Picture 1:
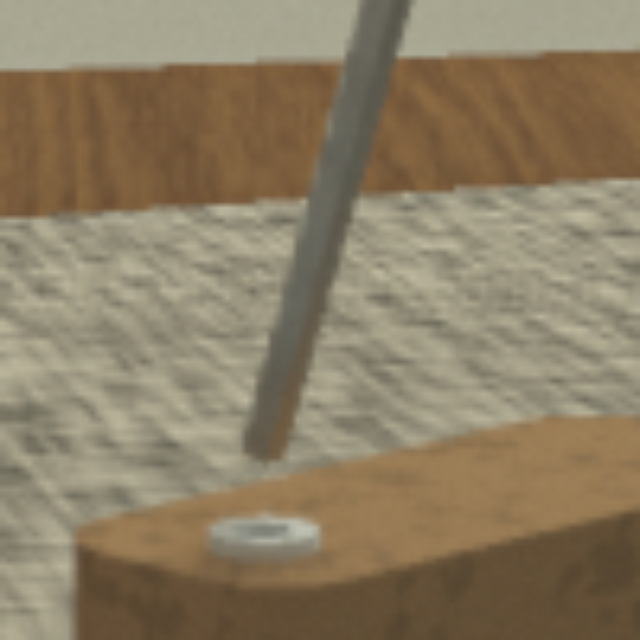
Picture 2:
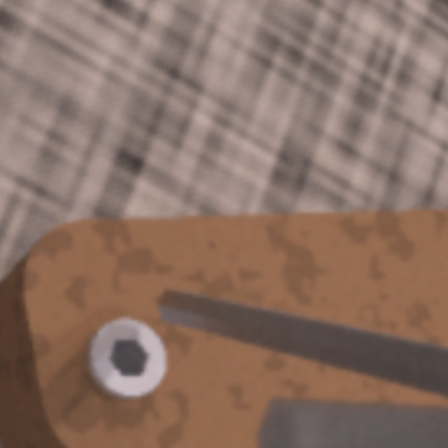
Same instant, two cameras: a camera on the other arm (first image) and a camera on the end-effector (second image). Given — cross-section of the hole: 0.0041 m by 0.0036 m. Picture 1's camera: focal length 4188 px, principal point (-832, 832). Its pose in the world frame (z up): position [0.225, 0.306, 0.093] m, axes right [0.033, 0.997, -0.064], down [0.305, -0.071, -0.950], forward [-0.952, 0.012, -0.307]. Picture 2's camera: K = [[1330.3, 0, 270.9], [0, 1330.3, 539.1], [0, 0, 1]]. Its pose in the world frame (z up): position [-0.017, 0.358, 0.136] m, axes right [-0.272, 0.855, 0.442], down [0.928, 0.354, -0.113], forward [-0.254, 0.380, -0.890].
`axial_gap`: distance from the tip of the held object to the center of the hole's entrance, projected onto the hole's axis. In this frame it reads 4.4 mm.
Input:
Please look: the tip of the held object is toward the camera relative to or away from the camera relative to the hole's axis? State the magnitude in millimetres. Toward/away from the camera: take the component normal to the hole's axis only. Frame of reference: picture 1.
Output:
5.0 mm away
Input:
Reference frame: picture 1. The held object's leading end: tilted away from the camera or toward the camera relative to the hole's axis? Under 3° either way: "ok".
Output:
Away
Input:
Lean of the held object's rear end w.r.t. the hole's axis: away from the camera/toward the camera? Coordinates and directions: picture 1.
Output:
Toward
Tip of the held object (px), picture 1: (261, 452)
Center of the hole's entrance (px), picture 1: (263, 529)
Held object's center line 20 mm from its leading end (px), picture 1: (330, 205)
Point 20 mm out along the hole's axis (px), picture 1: (268, 249)
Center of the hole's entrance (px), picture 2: (129, 357)
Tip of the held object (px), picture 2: (172, 305)
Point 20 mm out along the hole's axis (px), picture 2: (212, 301)
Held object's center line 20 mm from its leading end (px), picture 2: (262, 327)
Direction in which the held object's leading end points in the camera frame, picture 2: [-0.44, -0.24, 0.87]
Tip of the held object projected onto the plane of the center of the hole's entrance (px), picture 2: (155, 317)
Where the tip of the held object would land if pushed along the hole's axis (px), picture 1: (260, 512)
